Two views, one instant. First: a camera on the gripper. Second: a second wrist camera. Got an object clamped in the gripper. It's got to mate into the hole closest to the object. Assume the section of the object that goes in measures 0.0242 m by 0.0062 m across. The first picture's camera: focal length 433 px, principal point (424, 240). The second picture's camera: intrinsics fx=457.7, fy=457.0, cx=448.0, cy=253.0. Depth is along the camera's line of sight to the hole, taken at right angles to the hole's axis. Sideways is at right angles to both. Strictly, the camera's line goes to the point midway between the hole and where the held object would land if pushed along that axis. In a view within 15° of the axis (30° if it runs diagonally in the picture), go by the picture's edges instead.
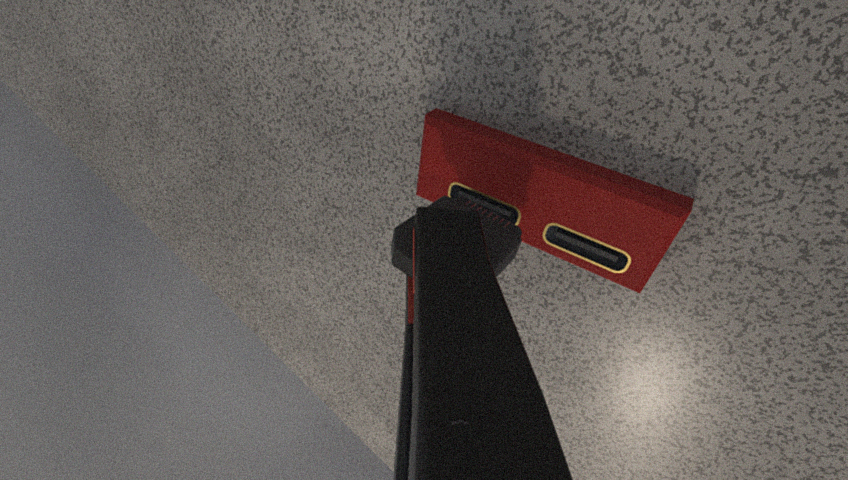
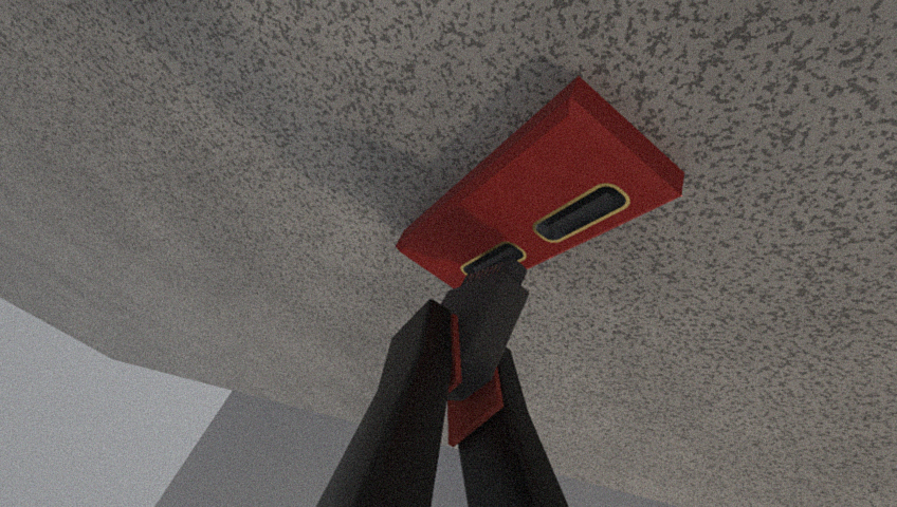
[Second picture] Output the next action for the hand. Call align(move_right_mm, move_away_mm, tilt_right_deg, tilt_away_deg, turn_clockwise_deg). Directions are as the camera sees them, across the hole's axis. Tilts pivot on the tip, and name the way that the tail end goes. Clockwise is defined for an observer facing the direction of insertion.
align(-2.1, 3.9, 5, -3, -3)
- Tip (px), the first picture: (487, 218)
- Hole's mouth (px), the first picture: (483, 204)
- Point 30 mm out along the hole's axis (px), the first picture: (438, 252)
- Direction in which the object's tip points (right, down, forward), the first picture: [0.58, -0.43, 0.69]
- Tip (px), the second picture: (494, 273)
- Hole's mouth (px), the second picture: (491, 262)
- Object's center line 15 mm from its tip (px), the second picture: (472, 317)
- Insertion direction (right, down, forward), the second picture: [0.36, -0.76, 0.54]
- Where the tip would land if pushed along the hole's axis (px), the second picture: (501, 258)
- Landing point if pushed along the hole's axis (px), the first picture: (494, 210)

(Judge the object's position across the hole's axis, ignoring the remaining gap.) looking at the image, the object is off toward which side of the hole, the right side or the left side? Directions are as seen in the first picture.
the right side
